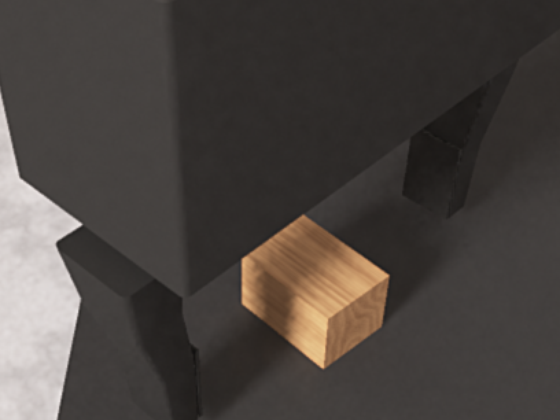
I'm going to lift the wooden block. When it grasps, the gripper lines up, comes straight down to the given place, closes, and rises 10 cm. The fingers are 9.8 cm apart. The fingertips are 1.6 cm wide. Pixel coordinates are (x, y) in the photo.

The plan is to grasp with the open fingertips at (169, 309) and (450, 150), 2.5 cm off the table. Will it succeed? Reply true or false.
false
